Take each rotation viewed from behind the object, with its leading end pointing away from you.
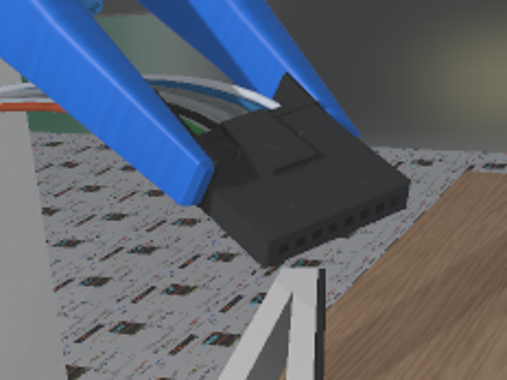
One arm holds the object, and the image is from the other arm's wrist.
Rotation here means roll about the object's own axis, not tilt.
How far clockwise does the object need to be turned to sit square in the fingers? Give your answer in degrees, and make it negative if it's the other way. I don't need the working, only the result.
-14
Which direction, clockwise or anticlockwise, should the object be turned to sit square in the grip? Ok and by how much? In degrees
anticlockwise, 14°
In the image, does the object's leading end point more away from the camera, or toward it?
toward
